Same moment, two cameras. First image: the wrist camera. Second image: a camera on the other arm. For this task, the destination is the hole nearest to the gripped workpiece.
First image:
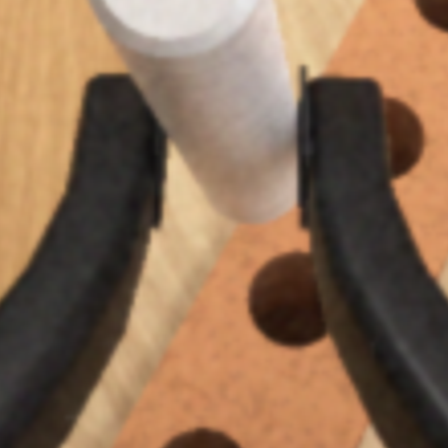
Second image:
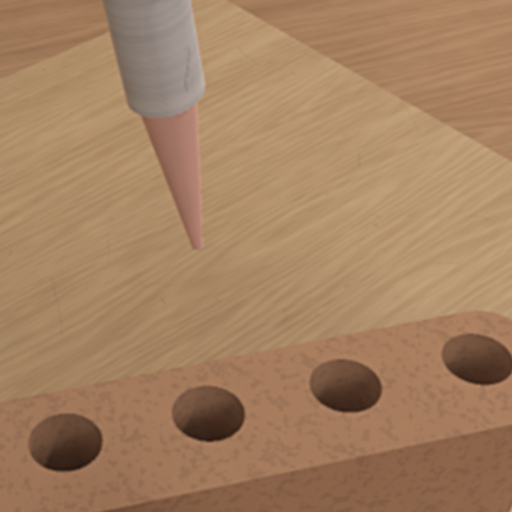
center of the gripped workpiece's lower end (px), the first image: x=271, y=214
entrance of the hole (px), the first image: x=295, y=298
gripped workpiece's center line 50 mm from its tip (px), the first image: x=240, y=137
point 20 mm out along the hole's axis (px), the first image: x=302, y=258
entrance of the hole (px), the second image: x=208, y=413
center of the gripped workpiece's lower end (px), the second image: x=197, y=246
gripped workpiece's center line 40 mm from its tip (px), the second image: x=155, y=42
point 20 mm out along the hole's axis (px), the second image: x=213, y=342
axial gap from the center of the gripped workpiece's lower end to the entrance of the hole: 40.0 mm
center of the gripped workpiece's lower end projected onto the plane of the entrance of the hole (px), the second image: x=190, y=399
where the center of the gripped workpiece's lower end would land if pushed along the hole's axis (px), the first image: x=262, y=300
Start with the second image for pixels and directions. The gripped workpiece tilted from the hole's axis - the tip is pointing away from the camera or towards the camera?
away
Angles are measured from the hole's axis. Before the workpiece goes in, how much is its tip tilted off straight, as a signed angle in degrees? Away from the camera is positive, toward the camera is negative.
+4°
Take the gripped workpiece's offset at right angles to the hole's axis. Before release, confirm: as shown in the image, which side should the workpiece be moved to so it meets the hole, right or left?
Right
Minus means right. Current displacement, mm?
3.7 mm
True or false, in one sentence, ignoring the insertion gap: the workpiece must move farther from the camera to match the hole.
False, it must not move farther from the camera.
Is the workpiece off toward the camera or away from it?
away
